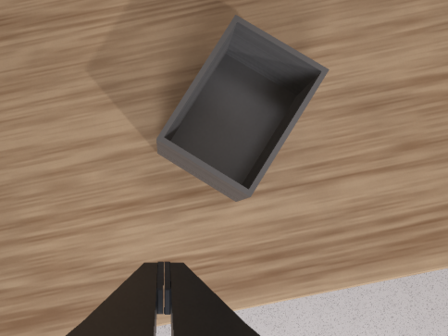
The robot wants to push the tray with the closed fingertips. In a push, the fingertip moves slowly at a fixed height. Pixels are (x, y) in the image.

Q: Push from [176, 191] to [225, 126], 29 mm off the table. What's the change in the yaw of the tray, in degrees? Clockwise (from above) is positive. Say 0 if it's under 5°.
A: 0
